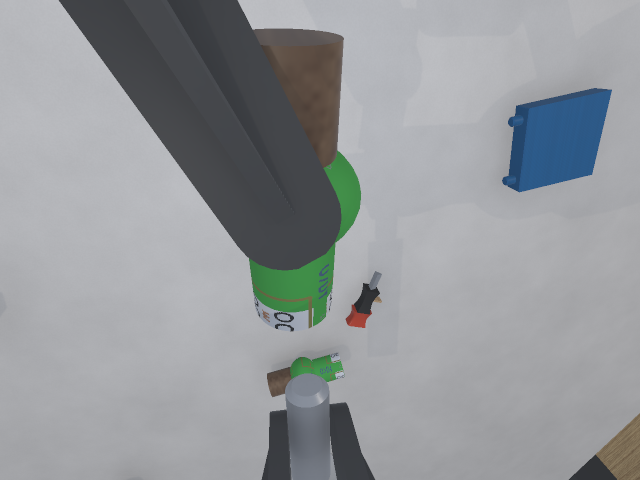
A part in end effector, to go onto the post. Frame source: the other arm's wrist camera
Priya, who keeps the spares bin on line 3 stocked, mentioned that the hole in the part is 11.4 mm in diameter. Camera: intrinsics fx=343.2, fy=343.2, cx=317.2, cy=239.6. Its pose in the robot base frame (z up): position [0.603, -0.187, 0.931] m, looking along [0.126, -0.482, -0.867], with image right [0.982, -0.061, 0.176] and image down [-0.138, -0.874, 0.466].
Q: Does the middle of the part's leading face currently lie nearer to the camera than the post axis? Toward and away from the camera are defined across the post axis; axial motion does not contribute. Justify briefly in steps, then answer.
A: Leading end at (293, 301), post at (306, 384)
Gap along the axis ≈ 20.1 mm
Pushed straight on, it lands at (297, 366)
Its miss has a component of 19.1 px further from the camera
Scale that way ≈ 2.8 px/mm
Offset = 19.1 / 2.8 = 6.8 mm
Answer: no
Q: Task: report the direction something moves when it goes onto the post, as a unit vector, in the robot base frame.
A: [-0.06, -0.99, 0.13]
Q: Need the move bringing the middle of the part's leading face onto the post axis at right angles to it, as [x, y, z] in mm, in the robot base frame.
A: [1.6, 0.8, 6.9]
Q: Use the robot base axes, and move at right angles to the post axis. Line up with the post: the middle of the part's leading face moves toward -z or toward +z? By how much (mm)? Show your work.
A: Move to the right ≈ 2.2 mm, along [0.99, -0.05, 0.09]
Move further from the camera ≈ -6.8 mm, along [0.09, -0.13, -0.99]
z: 2.2 × 0.09 + -6.8 × -0.99 = 6.9 mm
Answer: +z, 6.9 mm
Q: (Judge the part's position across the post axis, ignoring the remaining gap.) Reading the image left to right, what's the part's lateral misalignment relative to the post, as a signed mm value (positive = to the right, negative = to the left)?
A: -2.2 mm
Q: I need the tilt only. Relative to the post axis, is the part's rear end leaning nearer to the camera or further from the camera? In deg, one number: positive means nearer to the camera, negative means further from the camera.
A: 16
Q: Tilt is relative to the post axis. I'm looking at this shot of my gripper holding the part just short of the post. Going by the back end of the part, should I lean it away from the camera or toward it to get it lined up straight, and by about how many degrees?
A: Away from the camera, 16°
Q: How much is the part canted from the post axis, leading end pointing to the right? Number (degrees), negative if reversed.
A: -1
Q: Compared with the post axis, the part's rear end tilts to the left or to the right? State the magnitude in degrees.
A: right, 1°
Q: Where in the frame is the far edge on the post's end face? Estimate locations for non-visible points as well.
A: (306, 373)
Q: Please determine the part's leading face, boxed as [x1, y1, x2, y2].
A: [255, 274, 331, 332]
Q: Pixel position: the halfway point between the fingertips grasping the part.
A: (302, 225)
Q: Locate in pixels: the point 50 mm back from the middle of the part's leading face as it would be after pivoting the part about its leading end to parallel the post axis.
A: (280, 77)
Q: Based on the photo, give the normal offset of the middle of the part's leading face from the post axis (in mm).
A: 7.1 mm
